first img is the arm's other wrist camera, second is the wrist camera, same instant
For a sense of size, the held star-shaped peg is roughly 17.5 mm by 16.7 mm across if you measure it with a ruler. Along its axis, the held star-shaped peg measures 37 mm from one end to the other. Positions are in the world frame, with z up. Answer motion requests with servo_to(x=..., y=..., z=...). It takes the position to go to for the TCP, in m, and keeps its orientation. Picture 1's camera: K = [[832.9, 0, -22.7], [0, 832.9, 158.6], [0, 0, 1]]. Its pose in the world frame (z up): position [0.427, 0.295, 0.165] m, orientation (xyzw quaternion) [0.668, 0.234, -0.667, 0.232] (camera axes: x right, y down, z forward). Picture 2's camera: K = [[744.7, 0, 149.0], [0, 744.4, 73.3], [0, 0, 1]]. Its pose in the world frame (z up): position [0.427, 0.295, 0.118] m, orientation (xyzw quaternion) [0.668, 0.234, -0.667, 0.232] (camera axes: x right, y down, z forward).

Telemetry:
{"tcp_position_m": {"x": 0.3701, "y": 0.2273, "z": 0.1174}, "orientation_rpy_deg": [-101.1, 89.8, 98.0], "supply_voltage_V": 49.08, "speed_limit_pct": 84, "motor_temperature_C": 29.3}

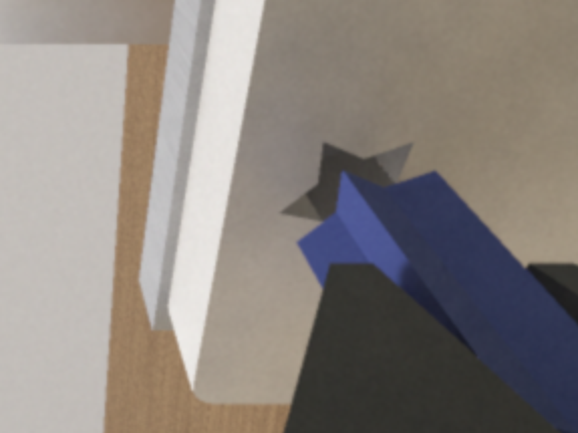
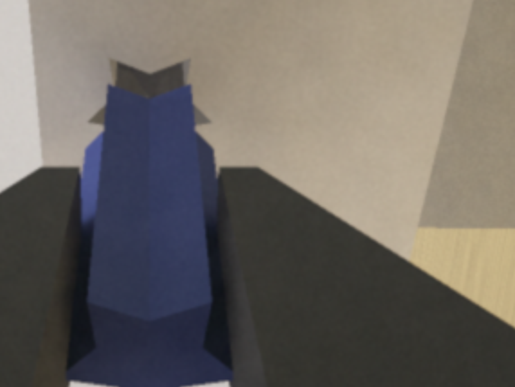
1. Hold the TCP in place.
servo_to(x=0.3701, y=0.2273, z=0.1174)
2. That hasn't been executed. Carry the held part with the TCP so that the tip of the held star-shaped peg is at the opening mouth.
servo_to(x=0.3640, y=0.2265, z=0.1173)
